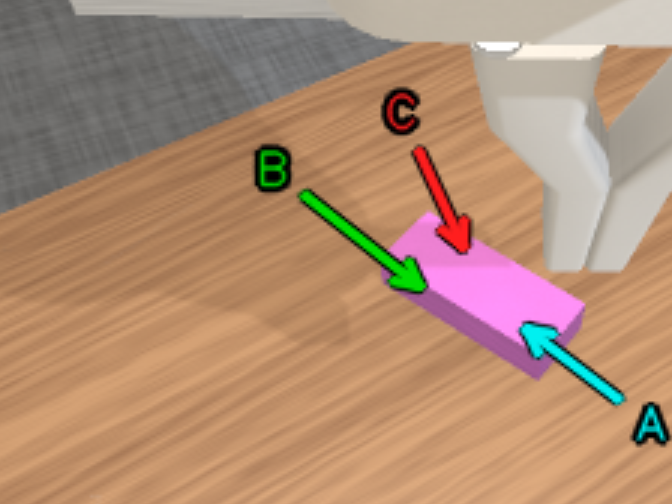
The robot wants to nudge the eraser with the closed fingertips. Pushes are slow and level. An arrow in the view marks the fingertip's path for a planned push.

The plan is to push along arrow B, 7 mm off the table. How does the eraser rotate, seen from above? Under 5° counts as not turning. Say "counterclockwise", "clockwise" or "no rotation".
counterclockwise
